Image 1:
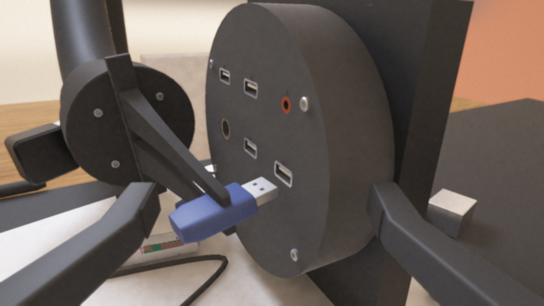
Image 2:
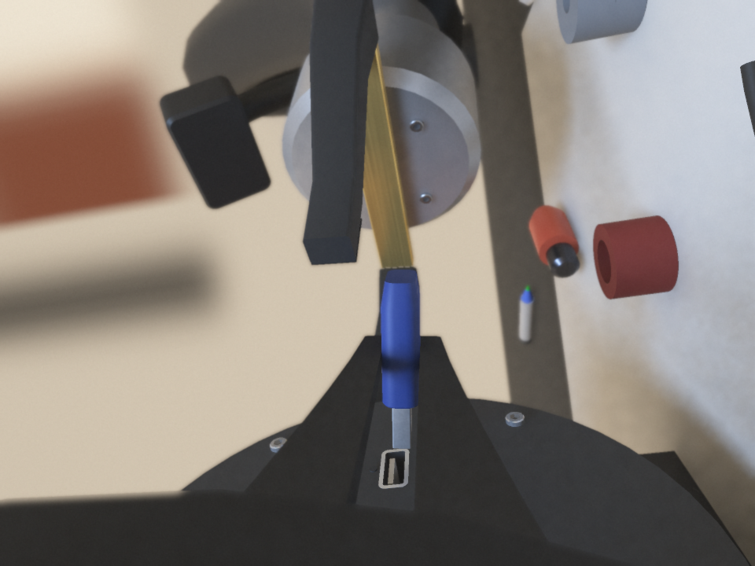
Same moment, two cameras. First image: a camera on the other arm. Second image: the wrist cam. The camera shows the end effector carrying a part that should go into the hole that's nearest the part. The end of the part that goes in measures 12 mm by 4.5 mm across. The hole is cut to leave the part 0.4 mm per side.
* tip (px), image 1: [270, 186]
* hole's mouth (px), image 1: [282, 173]
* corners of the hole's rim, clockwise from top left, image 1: [275, 162], [290, 173], [290, 185], [275, 173]
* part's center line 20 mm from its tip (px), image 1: [228, 205]
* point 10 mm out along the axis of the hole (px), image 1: [262, 178]
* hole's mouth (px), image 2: [394, 467]
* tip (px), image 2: [402, 436]
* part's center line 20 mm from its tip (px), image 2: [402, 363]
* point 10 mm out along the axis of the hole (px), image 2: [387, 434]
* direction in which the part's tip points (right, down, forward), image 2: [0.02, 0.97, 0.23]
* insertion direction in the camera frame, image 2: [0.18, 0.93, 0.33]
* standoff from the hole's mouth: 7.4 mm
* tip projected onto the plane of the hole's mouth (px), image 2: [407, 460]
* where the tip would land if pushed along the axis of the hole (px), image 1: [285, 182]
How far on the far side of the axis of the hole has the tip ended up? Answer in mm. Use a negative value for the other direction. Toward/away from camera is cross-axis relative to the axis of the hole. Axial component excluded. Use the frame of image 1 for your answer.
-0.3
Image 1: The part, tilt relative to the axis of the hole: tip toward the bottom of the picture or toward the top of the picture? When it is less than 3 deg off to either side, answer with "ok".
up
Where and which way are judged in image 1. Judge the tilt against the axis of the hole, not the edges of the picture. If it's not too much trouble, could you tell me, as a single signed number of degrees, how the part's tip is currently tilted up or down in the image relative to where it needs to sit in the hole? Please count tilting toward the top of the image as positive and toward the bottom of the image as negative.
+11°
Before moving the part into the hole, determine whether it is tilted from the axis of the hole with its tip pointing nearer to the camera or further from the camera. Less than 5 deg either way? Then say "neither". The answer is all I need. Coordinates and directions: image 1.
neither
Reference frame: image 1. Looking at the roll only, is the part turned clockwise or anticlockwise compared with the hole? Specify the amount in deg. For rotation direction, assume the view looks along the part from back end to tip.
0 deg
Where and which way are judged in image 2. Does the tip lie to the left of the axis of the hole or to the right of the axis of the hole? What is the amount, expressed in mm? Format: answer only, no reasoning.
3.7 mm right
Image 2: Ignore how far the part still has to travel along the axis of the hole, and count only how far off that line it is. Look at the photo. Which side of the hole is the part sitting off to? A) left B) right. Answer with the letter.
B
